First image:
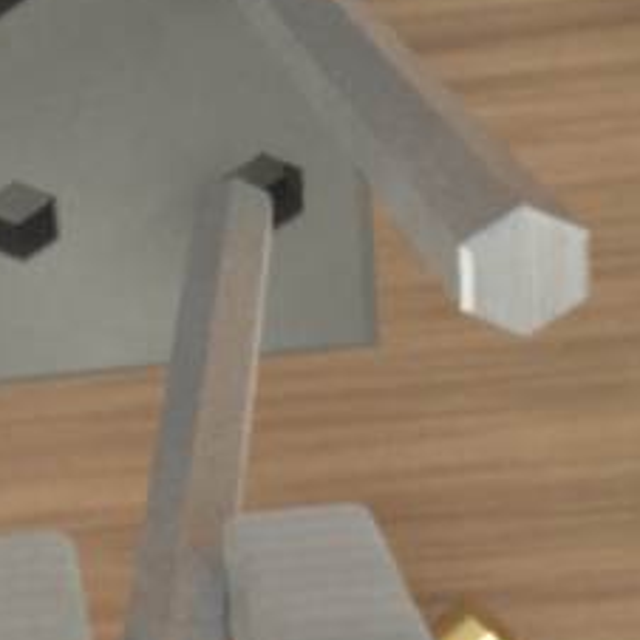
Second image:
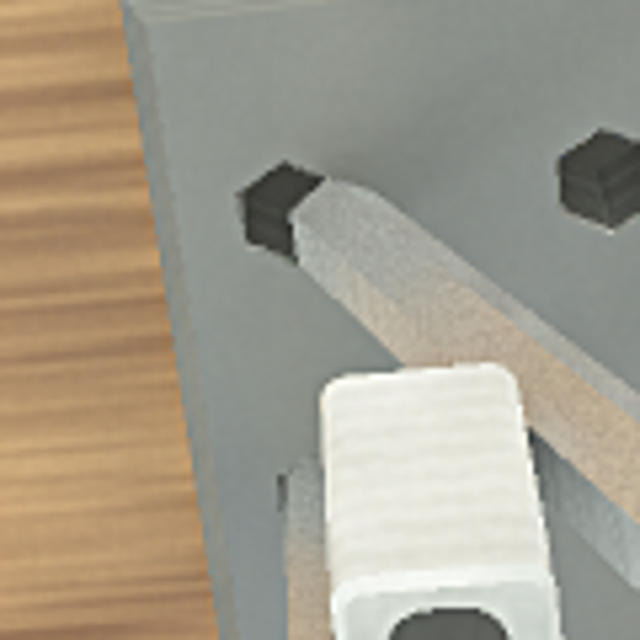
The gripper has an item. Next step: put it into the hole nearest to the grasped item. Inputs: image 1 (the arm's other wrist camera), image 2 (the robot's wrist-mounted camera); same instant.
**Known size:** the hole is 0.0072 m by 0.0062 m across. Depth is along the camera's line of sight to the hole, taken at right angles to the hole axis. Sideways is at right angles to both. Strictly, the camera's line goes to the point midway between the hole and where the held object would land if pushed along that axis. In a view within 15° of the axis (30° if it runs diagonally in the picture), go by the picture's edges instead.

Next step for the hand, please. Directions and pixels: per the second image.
Tilt the item's back end 15° left and 15° farther from the camera, pivoting on its tip. Shift the item 2.8 mm left. Then slide it straight in.
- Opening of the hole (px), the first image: (265, 194)
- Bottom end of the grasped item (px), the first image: (235, 206)
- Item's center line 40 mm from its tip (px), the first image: (183, 579)
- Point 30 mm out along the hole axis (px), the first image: (361, 364)
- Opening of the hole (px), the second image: (290, 214)
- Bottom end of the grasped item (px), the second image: (335, 225)
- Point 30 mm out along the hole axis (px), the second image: (300, 500)
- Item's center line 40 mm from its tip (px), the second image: (576, 433)
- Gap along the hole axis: 1.9 mm
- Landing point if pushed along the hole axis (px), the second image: (334, 211)
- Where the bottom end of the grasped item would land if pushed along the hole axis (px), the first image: (231, 197)
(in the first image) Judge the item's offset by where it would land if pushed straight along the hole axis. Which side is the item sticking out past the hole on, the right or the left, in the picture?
left
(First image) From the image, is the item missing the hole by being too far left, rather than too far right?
Yes
